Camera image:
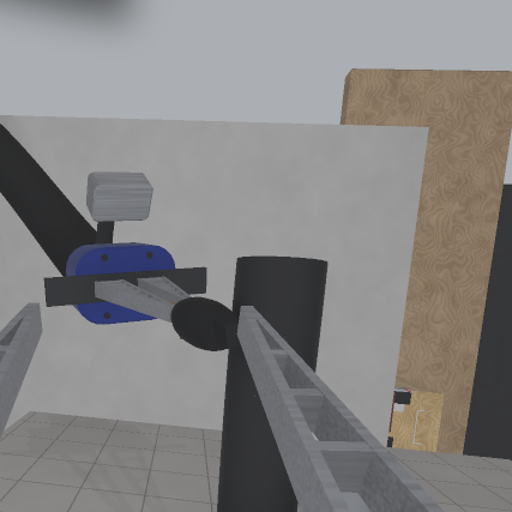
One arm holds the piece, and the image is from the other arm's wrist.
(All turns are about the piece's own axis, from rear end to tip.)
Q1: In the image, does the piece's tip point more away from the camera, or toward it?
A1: Toward
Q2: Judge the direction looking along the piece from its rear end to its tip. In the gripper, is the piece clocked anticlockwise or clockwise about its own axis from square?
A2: Clockwise
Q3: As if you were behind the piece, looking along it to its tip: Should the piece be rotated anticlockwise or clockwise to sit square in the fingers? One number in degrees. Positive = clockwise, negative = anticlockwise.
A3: -10
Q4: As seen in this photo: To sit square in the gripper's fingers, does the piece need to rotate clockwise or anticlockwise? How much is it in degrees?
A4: Clockwise, 10°
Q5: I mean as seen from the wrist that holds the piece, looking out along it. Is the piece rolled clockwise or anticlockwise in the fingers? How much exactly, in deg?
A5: Clockwise, 10°
